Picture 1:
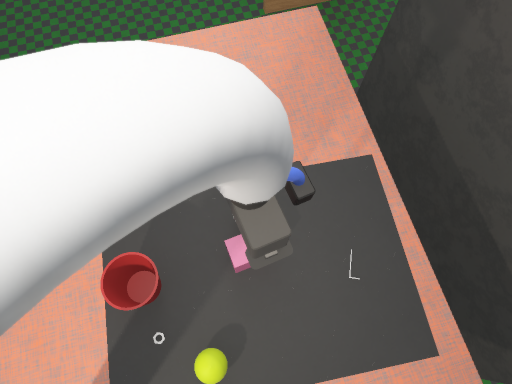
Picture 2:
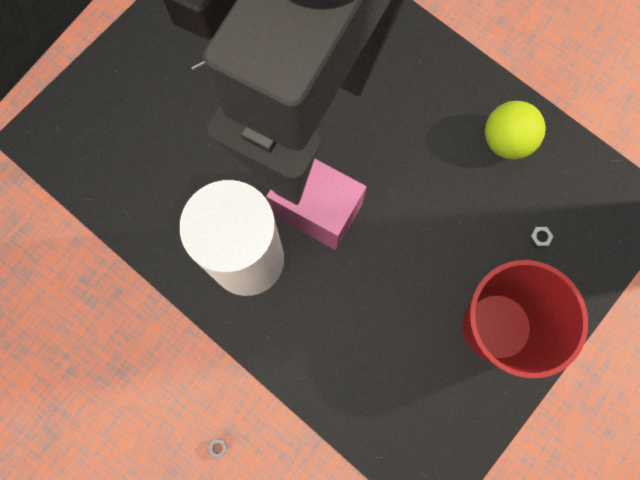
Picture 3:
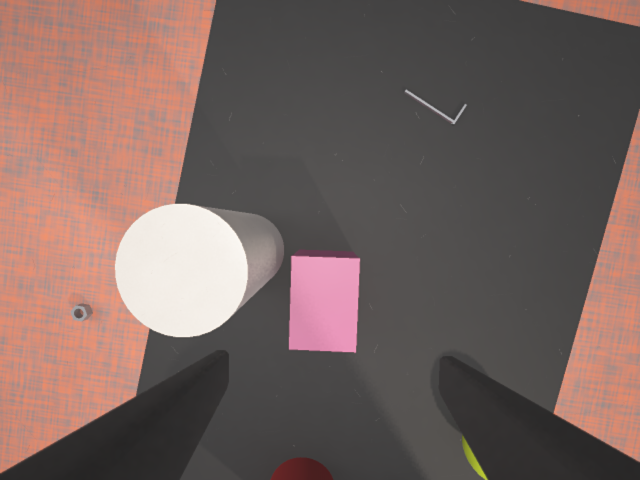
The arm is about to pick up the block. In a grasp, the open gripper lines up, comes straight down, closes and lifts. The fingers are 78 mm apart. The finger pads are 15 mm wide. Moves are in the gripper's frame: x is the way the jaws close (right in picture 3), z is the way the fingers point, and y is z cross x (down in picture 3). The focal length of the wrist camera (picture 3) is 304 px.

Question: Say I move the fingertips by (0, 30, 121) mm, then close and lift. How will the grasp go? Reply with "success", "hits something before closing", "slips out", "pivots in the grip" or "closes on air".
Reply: success

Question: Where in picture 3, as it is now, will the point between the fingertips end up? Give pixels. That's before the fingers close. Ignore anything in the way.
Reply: (329, 333)

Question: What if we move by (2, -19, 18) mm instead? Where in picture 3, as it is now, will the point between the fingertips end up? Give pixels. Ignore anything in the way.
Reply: (338, 307)

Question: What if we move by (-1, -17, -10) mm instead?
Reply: (330, 334)

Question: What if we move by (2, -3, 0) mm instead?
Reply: (339, 362)

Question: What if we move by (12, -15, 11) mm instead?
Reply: (364, 323)

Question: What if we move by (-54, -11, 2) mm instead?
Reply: (191, 337)

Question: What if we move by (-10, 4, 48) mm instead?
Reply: (313, 334)
